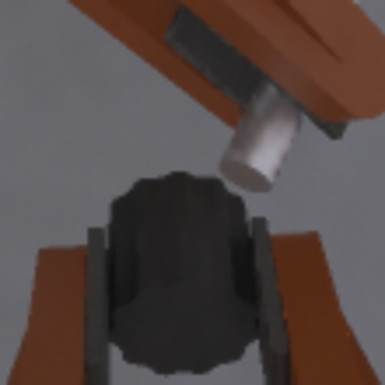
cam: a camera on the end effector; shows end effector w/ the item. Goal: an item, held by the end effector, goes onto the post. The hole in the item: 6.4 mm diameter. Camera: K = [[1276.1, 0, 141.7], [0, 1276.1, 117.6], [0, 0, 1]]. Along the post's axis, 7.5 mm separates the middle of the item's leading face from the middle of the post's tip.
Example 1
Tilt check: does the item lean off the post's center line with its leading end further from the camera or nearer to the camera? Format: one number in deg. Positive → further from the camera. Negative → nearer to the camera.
25

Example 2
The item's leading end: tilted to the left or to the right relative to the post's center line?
Left

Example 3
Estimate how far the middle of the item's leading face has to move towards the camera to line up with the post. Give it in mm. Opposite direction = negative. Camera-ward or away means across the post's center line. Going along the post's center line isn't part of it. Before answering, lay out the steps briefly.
Leading end at (177, 220), post at (245, 176)
Gap along the axis ≈ 7.5 mm
Pushed straight on, it lands at (206, 160)
Its miss has a component of 2.4 px further from the camera
Scale that way ≈ 3.89 px/mm
Offset = 2.4 / 3.89 = 0.6 mm
Final answer: 0.6

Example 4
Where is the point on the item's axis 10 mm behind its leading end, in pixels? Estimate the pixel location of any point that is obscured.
(182, 297)

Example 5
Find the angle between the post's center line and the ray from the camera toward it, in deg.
66

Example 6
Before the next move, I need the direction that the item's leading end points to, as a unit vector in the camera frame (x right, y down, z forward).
[-0.03, -0.68, 0.73]

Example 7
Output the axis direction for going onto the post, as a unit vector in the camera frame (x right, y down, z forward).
[0.43, -0.81, 0.41]

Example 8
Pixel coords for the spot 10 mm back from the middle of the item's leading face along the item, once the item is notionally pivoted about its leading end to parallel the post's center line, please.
(134, 305)
